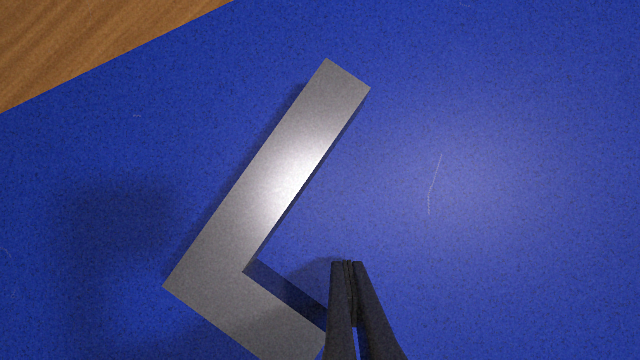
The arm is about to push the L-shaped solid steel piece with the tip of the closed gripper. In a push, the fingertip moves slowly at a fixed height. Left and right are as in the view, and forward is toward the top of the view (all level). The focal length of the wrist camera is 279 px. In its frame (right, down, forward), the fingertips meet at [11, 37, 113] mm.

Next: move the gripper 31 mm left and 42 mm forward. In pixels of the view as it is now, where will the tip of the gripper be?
[271, 167]

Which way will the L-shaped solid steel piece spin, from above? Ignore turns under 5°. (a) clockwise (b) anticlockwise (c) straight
b

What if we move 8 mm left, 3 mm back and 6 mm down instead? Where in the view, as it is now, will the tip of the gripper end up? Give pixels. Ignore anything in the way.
[327, 274]
